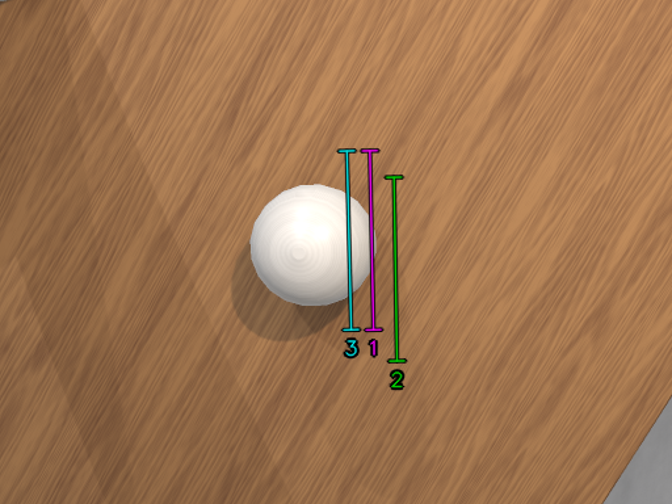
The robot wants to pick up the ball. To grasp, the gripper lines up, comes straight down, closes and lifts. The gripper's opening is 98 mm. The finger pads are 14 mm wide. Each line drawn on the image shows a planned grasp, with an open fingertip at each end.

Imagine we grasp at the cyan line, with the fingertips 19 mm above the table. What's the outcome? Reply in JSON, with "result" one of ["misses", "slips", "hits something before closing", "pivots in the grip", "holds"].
{"result": "holds"}
